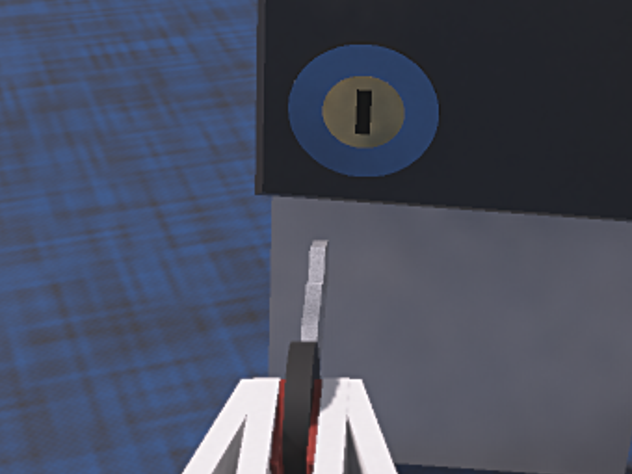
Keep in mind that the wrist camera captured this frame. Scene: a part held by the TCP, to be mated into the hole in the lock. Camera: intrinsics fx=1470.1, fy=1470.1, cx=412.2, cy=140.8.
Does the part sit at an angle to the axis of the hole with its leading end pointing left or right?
Left
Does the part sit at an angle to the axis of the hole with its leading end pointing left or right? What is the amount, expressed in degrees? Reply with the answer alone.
2° left
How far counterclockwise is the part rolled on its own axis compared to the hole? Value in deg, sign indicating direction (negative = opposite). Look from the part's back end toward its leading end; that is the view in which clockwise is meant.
+4
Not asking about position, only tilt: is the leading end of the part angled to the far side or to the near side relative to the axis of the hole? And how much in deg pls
0°
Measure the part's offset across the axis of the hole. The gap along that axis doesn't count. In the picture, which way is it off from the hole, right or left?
left
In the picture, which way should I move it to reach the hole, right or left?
right
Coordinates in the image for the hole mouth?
(363, 112)
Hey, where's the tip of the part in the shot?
(320, 247)
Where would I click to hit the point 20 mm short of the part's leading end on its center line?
(313, 327)
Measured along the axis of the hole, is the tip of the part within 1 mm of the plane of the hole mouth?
No
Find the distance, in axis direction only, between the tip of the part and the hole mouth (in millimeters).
43
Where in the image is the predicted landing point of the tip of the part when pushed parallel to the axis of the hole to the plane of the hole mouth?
(342, 111)
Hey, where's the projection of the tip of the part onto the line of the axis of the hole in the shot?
(345, 248)
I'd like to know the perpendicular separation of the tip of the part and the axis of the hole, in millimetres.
4
